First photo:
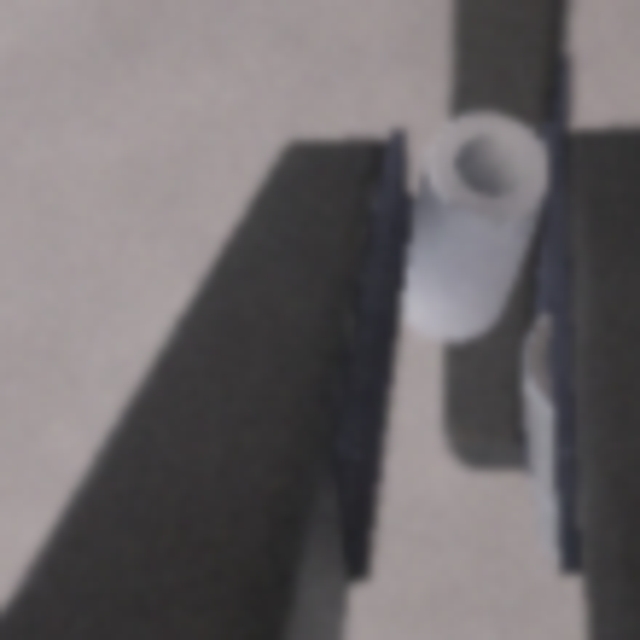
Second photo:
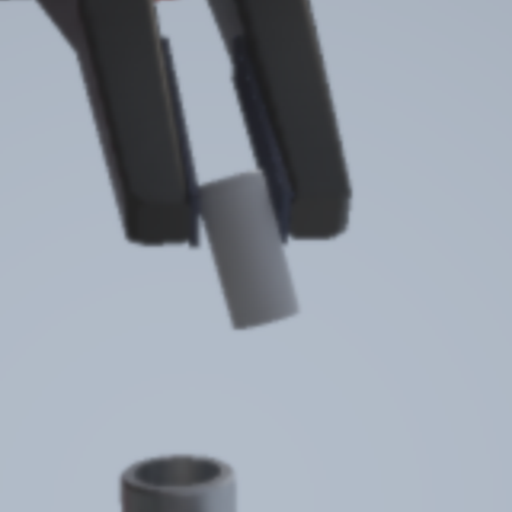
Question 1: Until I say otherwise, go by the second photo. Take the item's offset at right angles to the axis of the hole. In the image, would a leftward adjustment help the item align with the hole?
Yes
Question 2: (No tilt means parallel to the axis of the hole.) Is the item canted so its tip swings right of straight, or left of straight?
Right
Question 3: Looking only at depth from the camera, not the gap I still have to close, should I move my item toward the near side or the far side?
Toward the near side.
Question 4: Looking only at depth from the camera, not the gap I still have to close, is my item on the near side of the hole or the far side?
It's on the far side.
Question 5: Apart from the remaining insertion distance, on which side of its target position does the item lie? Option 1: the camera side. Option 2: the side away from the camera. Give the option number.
2
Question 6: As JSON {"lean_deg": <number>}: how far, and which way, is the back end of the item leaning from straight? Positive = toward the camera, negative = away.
{"lean_deg": -6}
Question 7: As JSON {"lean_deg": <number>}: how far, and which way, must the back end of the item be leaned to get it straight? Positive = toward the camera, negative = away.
{"lean_deg": 6}
